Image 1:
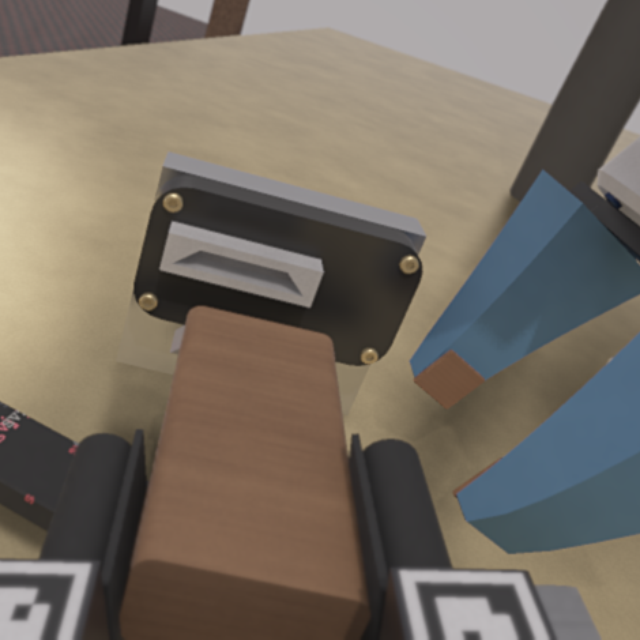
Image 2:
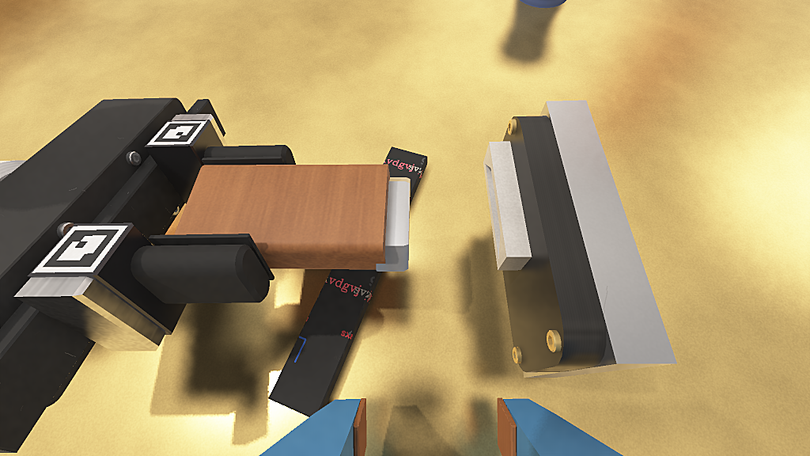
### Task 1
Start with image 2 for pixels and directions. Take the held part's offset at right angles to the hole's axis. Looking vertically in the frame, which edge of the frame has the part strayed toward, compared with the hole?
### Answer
The bottom edge
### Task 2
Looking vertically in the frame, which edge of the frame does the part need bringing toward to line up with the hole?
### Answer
The top edge
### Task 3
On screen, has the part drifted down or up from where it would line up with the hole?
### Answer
Down
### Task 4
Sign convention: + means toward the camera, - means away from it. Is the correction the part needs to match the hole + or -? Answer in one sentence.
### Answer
The correction is -.
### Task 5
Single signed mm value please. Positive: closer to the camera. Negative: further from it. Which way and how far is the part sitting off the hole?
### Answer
1.6
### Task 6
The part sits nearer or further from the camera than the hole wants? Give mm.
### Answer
Nearer, 1.6 mm.
